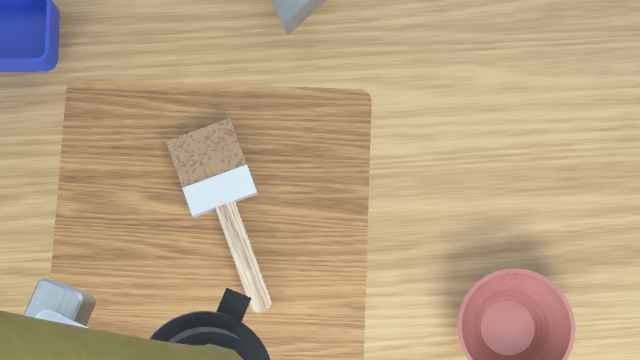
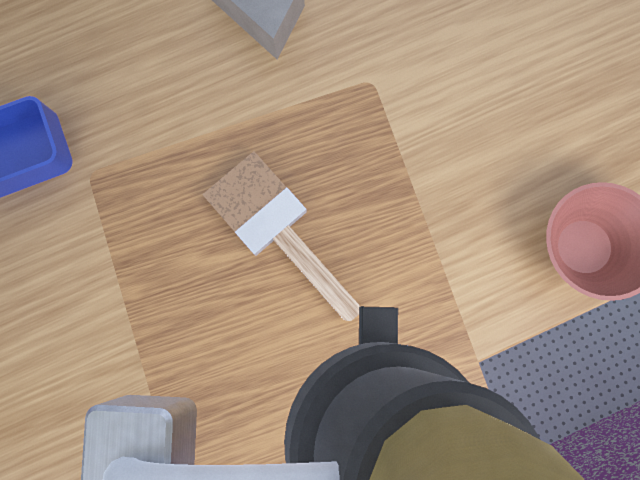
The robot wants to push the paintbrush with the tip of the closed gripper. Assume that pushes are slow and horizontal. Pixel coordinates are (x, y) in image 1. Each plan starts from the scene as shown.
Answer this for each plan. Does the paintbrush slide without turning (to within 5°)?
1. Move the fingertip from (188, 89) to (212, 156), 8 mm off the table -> Yes
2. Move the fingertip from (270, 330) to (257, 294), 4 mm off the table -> Yes
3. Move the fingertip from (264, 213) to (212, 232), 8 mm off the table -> No
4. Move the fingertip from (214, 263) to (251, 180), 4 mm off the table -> No
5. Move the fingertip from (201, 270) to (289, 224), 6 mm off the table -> No
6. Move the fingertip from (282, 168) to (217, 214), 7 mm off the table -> No
